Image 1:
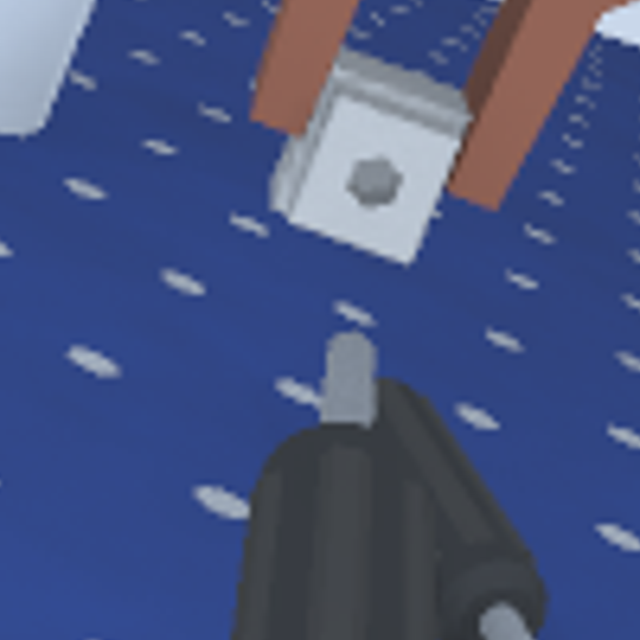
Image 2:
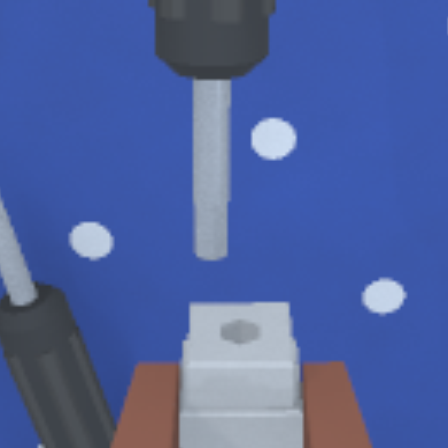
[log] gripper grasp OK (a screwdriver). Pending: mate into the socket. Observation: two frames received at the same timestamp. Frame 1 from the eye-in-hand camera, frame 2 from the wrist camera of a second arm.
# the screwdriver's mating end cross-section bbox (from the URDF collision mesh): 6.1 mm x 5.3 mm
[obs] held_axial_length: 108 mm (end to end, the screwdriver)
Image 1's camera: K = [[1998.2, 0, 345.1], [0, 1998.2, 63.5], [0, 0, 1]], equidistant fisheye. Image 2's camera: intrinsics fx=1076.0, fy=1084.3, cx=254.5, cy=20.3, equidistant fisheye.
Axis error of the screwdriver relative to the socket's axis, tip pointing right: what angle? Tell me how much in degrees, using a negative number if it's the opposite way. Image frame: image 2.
-1
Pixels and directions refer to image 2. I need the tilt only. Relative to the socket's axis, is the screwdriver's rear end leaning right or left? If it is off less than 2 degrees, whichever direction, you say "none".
none
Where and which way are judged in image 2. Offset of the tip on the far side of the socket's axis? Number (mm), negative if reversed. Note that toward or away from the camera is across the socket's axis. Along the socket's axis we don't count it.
20.8
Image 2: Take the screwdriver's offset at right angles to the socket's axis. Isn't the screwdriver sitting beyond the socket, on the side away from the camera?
Yes
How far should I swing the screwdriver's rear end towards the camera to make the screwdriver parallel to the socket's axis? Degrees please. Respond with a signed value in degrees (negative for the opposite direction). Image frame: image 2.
7
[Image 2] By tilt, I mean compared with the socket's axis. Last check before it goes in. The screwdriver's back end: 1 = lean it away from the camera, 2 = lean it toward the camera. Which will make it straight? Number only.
2
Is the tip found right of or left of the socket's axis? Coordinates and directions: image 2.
Left
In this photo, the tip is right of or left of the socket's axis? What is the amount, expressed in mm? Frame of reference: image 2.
4.6 mm left
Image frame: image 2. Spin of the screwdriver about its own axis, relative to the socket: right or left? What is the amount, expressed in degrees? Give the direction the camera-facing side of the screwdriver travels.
Can't tell exactly from this view: somewhere between 2 degrees right and 33 degrees right. A closer look or another angle would help.
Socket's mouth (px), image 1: (374, 182)
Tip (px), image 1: (350, 350)
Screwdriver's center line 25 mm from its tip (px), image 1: (344, 449)
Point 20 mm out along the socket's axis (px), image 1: (382, 231)
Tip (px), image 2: (210, 254)
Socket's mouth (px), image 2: (240, 331)
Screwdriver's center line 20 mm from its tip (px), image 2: (211, 143)
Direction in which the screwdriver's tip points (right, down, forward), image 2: [-0.02, 0.98, 0.21]
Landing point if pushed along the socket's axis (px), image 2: (210, 262)
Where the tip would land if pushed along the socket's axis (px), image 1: (349, 346)
